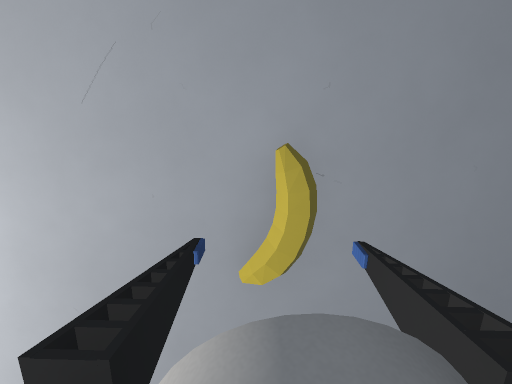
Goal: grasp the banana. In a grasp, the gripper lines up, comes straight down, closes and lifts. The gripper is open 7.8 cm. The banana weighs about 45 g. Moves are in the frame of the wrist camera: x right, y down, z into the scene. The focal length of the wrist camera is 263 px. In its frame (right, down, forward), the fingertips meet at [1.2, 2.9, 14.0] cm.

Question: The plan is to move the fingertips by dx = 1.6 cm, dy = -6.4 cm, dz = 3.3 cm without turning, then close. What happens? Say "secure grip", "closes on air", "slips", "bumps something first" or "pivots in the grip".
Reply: closes on air
